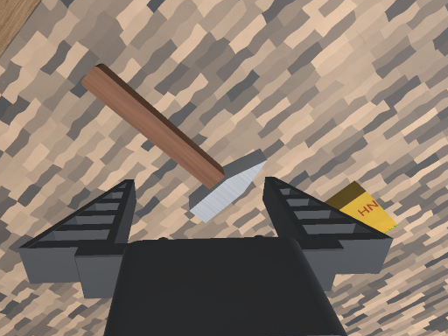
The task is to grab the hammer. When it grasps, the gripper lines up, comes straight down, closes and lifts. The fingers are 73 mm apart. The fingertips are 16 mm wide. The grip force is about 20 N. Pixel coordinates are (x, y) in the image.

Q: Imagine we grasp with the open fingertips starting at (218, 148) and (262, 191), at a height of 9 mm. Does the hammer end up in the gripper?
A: Yes
